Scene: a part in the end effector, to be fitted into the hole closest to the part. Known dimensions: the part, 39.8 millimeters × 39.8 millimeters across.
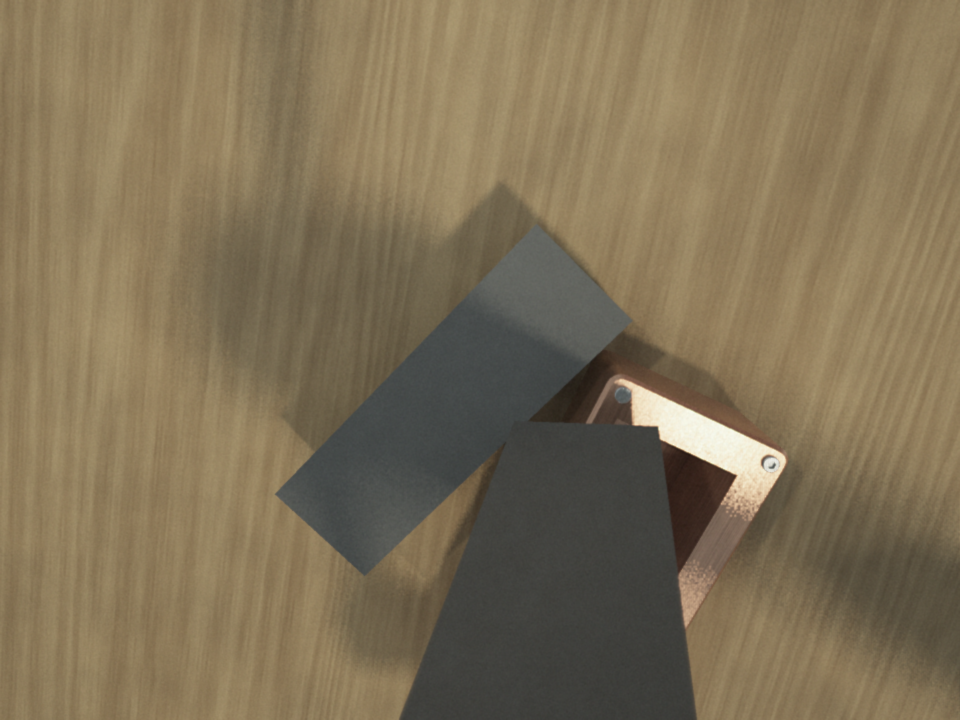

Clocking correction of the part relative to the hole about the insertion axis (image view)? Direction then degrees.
CW 27 deg
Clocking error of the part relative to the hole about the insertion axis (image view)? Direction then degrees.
CCW 27 deg
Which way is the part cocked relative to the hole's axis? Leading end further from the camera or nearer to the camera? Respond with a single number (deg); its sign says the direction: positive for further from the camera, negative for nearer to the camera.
-4
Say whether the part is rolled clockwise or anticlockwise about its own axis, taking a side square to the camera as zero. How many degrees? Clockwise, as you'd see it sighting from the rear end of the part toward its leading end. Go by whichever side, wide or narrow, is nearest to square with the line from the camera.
6° anticlockwise
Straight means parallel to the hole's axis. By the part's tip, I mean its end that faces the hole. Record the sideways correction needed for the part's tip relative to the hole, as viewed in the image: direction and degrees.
Left, 9°
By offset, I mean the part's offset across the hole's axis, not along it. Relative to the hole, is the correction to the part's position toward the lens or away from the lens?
Away from the lens
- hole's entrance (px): (645, 503)
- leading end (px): (585, 486)
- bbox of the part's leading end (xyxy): [514, 421, 658, 551]
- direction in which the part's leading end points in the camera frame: [0.20, -0.31, 0.93]
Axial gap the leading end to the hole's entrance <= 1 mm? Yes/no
no
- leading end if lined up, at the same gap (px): (653, 519)
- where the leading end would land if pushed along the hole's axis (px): (581, 472)
